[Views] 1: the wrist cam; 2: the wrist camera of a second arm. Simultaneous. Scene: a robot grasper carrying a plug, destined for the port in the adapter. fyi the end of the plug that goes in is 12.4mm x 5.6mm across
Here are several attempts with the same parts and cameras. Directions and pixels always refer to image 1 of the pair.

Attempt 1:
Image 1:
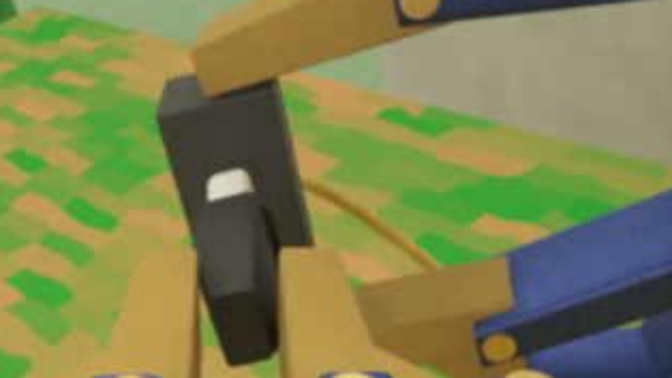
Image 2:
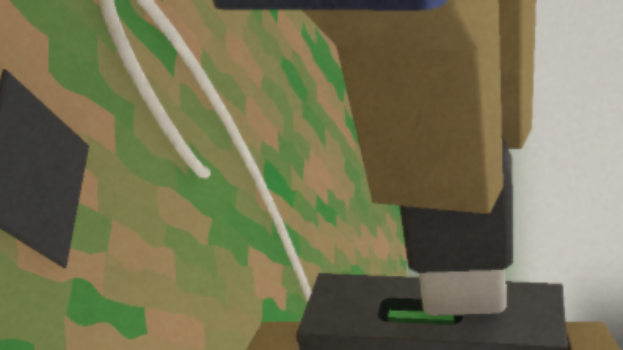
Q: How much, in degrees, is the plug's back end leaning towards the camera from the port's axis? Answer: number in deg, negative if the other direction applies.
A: -4
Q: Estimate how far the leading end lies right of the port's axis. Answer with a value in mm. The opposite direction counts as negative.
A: -3.2
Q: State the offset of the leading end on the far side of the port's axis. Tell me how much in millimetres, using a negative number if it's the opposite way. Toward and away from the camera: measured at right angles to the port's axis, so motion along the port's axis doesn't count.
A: -5.9
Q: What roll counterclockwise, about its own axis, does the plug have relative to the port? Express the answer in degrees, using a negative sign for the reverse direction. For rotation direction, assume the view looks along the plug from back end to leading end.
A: +1
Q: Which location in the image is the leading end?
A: (238,211)
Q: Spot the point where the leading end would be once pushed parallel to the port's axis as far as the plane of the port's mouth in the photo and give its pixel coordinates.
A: (238,209)
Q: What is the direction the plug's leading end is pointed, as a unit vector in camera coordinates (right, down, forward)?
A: [0.00, -0.62, 0.78]

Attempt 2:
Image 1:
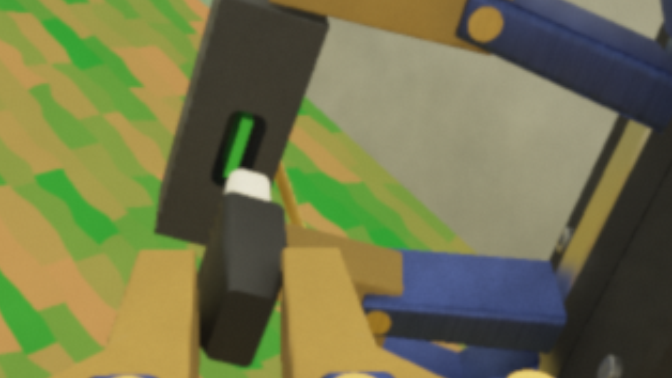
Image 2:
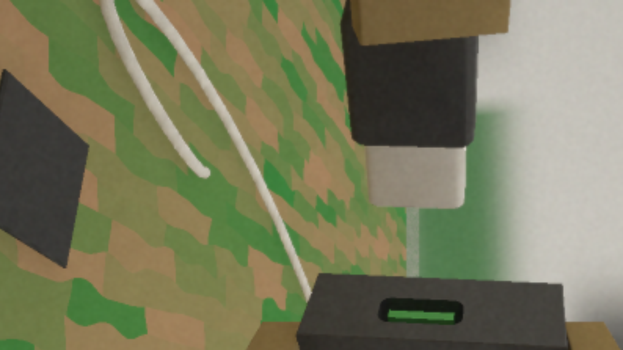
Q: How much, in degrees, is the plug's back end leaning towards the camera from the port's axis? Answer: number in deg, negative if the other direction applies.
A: 0
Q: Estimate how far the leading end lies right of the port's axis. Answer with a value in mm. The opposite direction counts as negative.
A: 0.0
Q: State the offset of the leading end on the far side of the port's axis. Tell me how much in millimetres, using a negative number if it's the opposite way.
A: 0.0
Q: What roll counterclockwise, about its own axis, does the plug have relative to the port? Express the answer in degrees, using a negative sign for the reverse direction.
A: 0
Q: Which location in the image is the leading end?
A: (238,211)
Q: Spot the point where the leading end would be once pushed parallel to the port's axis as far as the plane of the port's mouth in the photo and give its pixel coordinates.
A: (238,151)
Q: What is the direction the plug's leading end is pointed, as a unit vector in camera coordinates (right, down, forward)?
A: [0.00, -0.62, 0.78]
